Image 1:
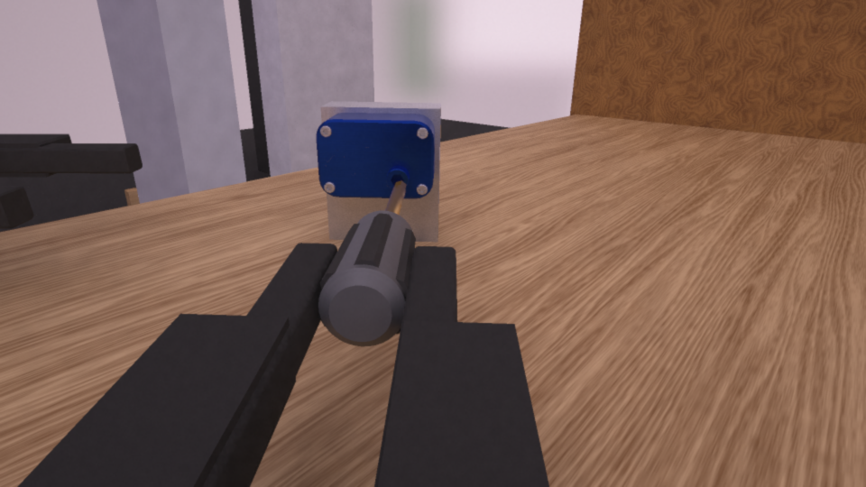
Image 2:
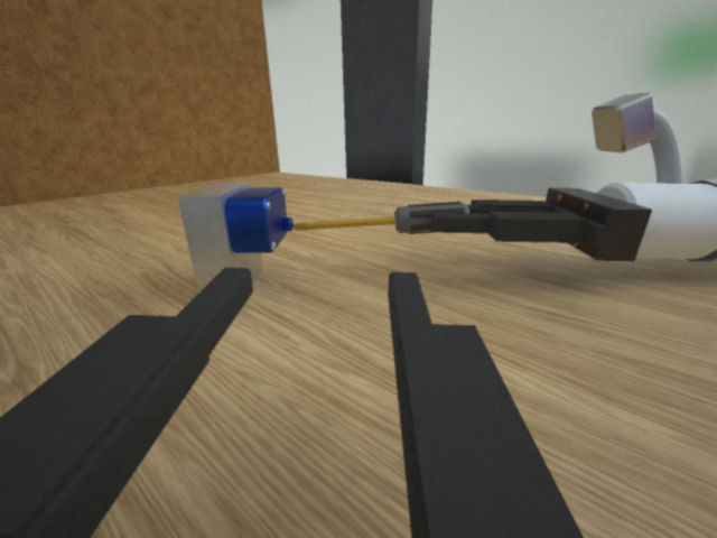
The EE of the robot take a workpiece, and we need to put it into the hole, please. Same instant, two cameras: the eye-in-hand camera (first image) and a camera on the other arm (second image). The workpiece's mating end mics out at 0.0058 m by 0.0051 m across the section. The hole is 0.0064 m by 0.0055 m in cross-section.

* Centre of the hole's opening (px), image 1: (397, 180)
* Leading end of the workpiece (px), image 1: (400, 186)
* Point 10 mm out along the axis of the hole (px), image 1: (395, 185)
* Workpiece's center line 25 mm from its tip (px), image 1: (396, 199)
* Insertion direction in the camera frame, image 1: [0.02, -0.37, 0.93]
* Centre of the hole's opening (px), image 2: (291, 224)
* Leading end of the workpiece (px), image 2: (294, 227)
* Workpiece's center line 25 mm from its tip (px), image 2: (326, 224)
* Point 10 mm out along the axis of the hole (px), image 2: (304, 224)
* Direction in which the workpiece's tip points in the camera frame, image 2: [-1.00, 0.06, 0.03]
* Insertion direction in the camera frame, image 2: [-1.00, 0.01, 0.03]
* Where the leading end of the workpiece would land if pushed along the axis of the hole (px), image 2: (292, 227)
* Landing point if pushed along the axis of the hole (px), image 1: (400, 185)
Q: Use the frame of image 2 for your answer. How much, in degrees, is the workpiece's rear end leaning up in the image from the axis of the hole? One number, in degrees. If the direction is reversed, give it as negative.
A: 3
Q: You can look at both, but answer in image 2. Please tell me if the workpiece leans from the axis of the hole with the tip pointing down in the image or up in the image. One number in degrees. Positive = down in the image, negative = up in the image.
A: 3
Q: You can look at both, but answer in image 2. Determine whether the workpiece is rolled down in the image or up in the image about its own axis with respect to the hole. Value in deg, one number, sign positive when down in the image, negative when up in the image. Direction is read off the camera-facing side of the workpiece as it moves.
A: 17
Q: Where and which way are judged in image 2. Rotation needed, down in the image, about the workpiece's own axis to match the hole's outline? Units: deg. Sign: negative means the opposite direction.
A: -17
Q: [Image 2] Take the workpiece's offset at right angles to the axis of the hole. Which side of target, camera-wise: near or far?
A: Far.
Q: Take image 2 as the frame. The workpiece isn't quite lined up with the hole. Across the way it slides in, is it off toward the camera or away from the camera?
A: away
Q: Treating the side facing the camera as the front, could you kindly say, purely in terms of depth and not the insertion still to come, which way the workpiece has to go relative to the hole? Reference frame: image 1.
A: Toward the front
